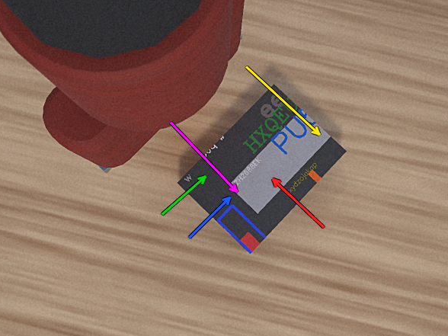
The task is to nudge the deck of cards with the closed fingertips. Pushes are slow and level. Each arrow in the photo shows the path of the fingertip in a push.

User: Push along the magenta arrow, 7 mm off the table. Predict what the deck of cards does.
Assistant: It slides, and turns counterclockwise by about 20° (seen from above).
